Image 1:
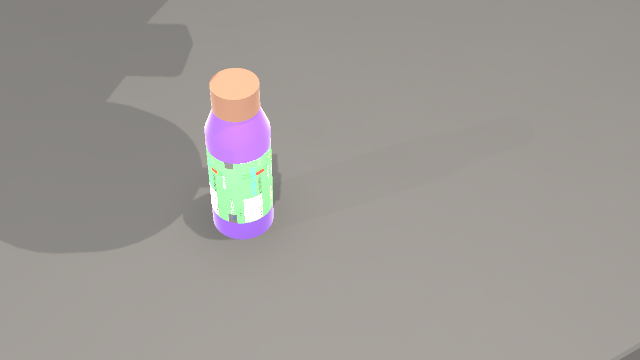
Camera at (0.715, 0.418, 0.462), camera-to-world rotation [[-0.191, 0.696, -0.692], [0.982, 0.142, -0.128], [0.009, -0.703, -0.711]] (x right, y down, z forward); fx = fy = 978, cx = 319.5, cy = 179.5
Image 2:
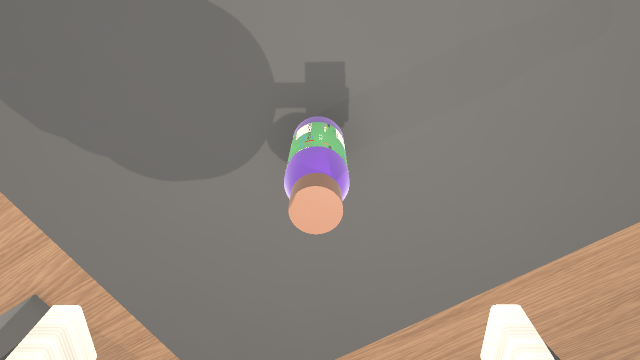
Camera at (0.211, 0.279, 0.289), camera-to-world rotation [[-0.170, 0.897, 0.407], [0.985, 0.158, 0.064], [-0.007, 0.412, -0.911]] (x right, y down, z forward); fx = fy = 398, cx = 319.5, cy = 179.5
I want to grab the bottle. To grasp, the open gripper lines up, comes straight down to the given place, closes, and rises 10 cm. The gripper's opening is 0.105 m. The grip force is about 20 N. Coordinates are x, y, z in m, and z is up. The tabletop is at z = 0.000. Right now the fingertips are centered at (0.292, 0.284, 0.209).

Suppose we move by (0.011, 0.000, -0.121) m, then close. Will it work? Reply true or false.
true

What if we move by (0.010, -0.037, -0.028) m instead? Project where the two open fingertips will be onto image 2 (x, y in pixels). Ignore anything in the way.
(22, 276) and (336, 275)
